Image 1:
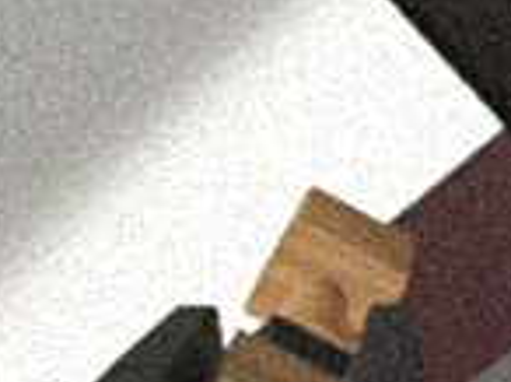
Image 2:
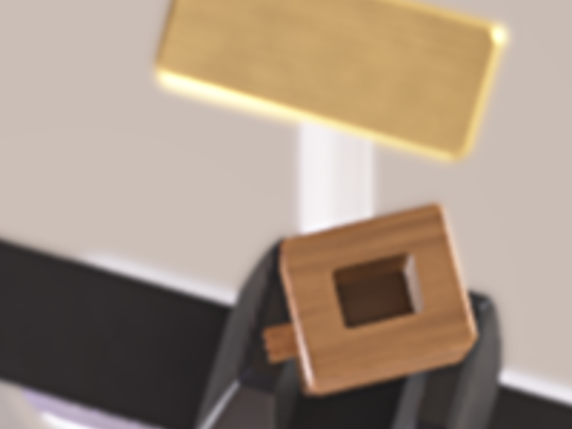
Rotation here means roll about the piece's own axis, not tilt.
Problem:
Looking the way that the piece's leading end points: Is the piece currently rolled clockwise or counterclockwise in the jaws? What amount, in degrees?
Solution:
clockwise, 30 degrees
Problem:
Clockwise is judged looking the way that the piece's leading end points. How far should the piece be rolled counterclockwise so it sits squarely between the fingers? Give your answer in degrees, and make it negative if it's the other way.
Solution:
30
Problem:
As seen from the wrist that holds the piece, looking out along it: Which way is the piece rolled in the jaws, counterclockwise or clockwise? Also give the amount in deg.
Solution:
clockwise, 30 degrees
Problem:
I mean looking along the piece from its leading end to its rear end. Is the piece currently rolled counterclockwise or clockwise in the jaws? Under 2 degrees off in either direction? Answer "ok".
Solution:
counterclockwise
